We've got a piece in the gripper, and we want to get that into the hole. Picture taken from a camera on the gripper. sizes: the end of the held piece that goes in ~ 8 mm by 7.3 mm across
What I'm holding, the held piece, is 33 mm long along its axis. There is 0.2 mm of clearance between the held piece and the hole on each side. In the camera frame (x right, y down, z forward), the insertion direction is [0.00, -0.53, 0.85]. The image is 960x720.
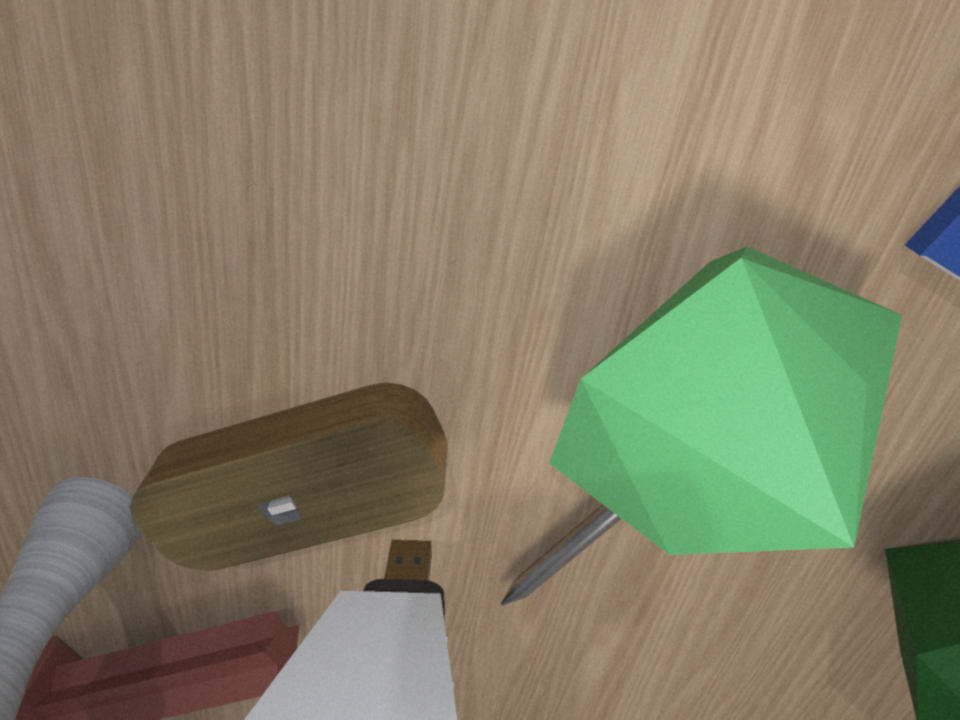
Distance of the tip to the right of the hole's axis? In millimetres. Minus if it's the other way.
30

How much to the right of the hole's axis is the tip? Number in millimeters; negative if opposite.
30

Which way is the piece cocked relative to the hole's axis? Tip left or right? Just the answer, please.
right

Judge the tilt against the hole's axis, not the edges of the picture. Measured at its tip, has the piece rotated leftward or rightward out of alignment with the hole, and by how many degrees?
Rightward, 2°

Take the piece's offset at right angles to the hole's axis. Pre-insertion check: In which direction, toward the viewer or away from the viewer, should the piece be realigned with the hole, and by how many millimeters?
Away from the viewer, 17 mm

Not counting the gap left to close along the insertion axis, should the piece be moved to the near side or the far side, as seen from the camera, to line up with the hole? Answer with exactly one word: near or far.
far

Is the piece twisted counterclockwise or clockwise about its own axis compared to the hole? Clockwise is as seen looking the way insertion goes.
clockwise

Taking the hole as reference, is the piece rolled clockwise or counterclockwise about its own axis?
clockwise

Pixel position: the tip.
(412, 552)

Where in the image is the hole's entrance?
(280, 511)

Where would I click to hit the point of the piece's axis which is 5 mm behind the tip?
(409, 571)

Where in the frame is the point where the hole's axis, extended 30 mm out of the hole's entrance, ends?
(242, 621)

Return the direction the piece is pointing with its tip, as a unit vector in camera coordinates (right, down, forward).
[0.02, -0.48, 0.88]

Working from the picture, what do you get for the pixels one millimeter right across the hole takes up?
4.3

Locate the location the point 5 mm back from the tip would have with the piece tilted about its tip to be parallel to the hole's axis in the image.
(410, 572)
